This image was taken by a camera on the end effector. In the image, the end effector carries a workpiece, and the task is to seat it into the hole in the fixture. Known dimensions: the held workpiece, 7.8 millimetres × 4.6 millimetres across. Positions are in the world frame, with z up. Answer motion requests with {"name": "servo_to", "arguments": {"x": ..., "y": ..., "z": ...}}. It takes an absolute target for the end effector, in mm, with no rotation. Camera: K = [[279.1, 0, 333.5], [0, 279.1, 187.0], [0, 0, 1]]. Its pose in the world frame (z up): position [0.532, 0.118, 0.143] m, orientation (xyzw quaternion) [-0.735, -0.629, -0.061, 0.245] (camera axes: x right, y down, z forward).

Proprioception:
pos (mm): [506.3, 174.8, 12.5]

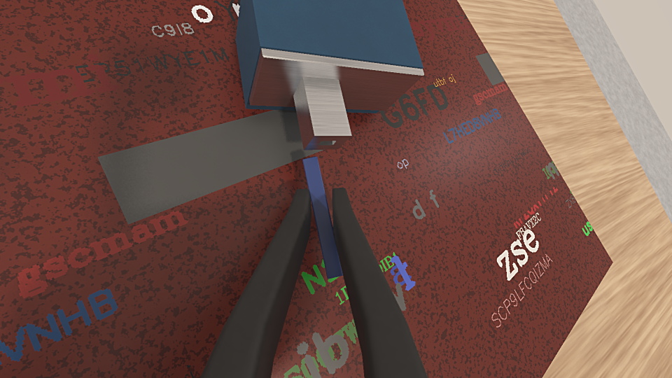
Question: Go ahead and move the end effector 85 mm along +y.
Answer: {"name": "servo_to", "arguments": {"x": 506.3, "y": 259.8, "z": 12.5}}
